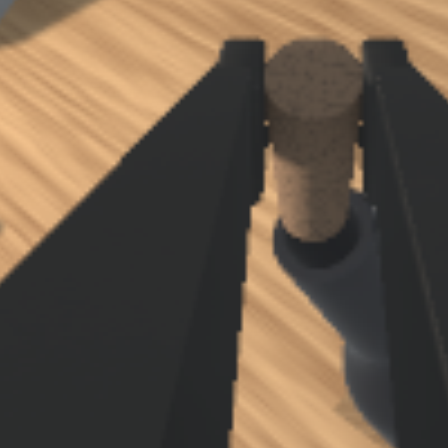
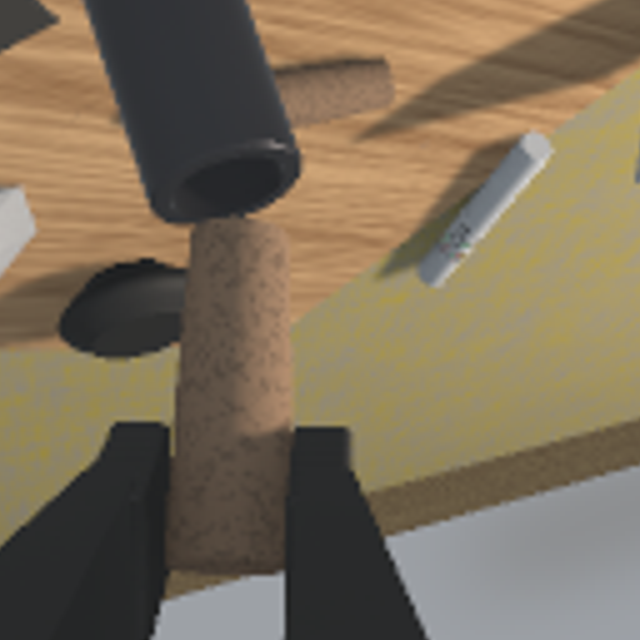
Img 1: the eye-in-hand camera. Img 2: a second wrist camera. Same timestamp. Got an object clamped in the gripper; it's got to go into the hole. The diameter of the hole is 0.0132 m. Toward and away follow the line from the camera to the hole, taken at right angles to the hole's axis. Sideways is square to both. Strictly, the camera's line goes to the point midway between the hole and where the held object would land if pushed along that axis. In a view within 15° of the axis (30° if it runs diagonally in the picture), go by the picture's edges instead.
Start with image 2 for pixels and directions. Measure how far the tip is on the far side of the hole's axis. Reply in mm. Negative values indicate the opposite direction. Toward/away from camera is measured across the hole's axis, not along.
0.8
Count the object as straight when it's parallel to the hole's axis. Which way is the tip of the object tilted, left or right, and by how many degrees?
Right, 19 degrees
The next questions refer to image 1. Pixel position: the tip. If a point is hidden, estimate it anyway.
(313, 210)
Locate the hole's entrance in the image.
(322, 231)
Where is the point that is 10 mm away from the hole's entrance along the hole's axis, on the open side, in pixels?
(301, 203)
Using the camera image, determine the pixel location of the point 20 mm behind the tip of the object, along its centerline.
(313, 144)
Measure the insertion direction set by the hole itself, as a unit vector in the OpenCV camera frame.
[0.33, 0.55, 0.77]
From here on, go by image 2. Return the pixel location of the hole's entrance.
(228, 188)
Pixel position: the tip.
(240, 236)
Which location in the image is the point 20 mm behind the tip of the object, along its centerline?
(233, 411)
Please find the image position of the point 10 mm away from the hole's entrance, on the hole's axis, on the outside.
(255, 269)
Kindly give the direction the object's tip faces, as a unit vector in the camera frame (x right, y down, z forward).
[0.01, -0.98, 0.20]
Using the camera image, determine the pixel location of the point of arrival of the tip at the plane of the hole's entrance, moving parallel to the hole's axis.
(225, 193)
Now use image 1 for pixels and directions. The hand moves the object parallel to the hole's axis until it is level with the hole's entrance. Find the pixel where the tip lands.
(324, 225)
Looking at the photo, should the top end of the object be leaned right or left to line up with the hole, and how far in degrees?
Left, 17°
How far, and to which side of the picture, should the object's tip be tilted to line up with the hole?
17° to the right
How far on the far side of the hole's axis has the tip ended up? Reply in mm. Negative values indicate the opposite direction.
0.5
